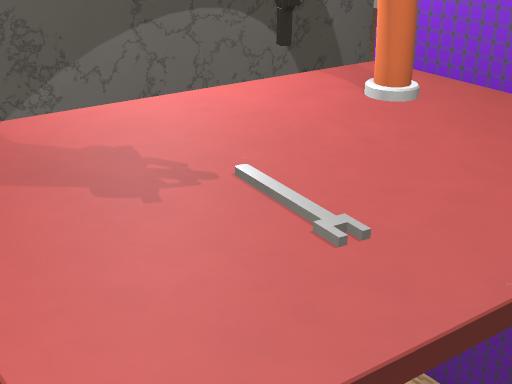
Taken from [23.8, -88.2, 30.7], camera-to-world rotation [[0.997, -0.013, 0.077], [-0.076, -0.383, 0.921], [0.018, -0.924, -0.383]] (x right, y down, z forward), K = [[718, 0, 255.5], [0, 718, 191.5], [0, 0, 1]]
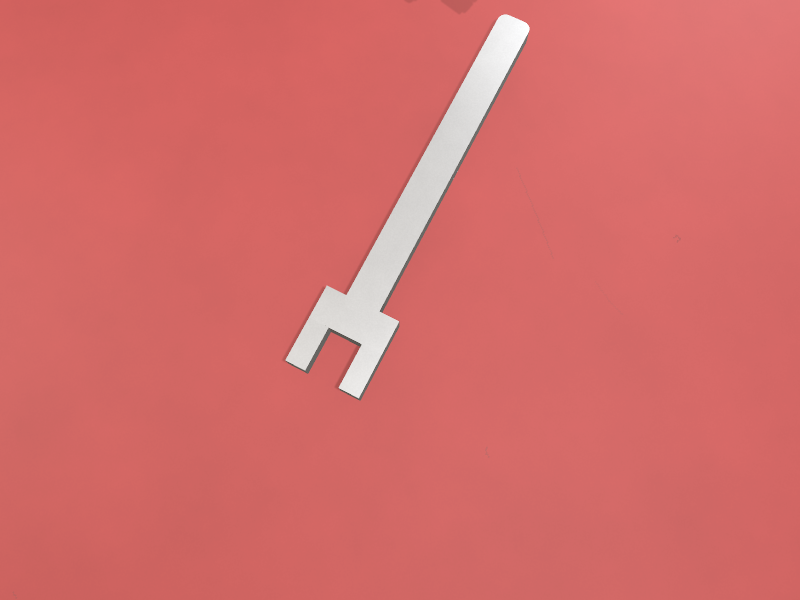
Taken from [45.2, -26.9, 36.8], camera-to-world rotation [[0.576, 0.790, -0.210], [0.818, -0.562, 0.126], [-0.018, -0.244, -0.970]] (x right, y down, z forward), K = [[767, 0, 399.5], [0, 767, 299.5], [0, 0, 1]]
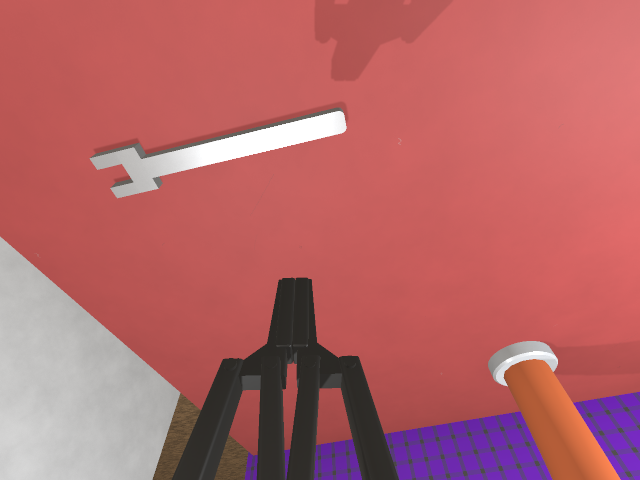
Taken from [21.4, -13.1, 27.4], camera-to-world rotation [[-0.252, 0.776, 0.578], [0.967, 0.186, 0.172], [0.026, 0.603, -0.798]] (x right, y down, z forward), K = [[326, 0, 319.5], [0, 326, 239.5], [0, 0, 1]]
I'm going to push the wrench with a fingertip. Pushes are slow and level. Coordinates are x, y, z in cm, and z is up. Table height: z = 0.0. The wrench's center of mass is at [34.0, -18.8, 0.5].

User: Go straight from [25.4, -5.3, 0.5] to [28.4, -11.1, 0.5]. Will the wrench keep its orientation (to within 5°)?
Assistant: Yes
